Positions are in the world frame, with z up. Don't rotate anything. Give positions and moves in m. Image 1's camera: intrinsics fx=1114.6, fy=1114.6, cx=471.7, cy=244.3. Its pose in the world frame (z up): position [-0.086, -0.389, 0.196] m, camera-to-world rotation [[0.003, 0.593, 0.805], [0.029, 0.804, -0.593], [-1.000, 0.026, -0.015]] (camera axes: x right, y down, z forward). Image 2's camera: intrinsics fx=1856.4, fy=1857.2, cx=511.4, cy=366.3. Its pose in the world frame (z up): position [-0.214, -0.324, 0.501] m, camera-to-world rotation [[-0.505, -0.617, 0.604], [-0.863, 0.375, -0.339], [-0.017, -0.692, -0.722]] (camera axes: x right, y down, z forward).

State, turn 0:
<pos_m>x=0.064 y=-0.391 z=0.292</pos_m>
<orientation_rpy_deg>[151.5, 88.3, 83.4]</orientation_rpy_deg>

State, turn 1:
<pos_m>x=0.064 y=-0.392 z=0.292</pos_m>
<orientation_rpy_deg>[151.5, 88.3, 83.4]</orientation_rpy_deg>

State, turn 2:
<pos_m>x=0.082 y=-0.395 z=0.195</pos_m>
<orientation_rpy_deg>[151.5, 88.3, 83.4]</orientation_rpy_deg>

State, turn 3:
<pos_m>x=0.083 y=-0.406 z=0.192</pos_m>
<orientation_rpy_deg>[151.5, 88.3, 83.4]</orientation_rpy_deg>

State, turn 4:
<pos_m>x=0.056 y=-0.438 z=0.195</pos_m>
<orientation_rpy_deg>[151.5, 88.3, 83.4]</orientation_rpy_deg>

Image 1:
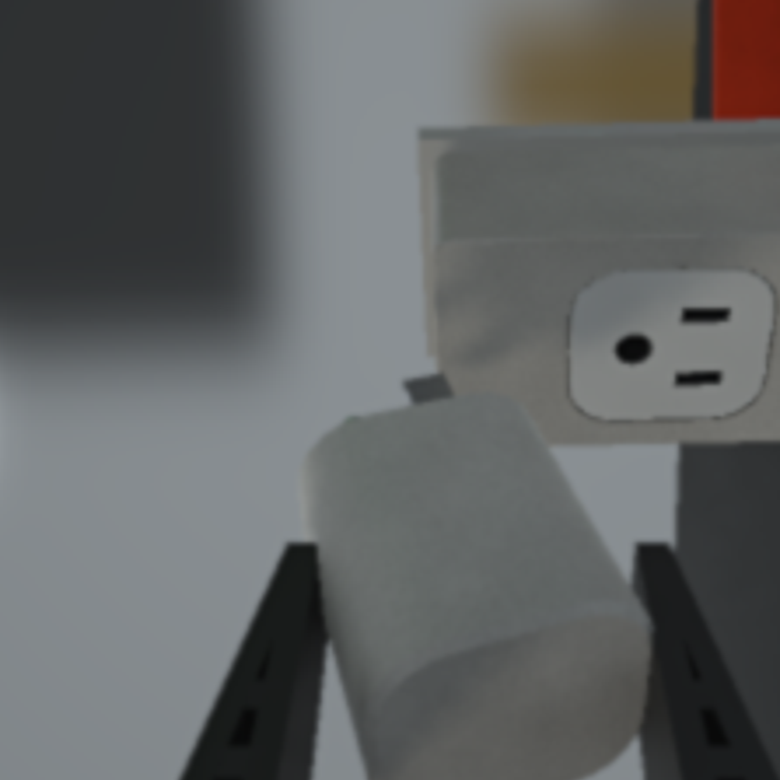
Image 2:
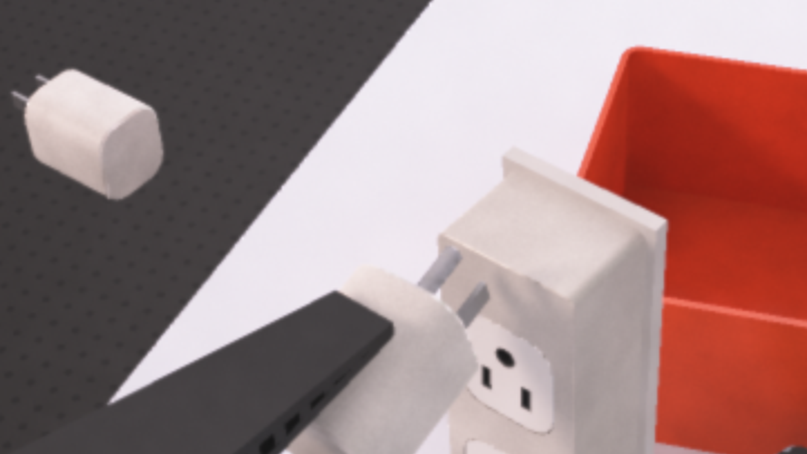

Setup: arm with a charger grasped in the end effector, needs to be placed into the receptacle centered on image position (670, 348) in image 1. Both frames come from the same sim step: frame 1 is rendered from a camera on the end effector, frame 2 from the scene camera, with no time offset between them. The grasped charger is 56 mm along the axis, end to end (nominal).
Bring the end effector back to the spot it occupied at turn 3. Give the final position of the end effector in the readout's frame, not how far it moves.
x=0.083 y=-0.406 z=0.192
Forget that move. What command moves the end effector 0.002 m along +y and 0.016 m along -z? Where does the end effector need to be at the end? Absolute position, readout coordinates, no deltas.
x=0.056 y=-0.436 z=0.179
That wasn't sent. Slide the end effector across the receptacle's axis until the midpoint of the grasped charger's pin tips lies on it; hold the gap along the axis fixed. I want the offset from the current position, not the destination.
x=-0.003 y=-0.001 z=-0.045
